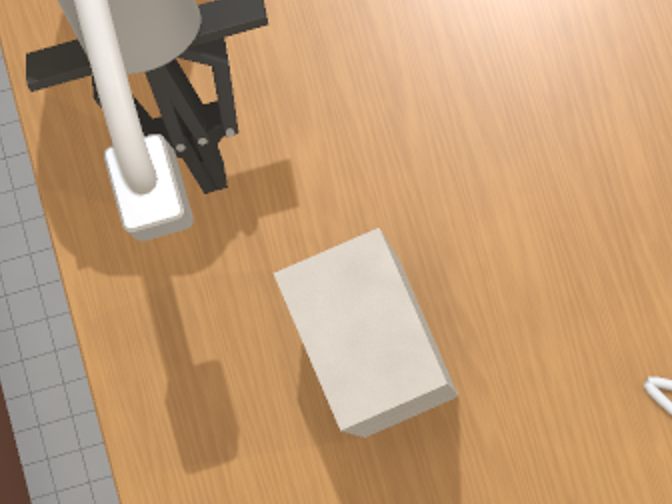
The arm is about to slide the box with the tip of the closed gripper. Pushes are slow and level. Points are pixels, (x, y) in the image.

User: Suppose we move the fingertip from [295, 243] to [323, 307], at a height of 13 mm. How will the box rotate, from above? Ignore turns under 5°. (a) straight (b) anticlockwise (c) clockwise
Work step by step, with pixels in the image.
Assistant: In the image, it goes mostly down.
The center of mass is at [371, 338]. Projected to the push's height, it's at [379, 345].
The push's line passes left of the center of mass.
Pushing down, left of the center of mass, turns it counterclockwise.
Answer: b
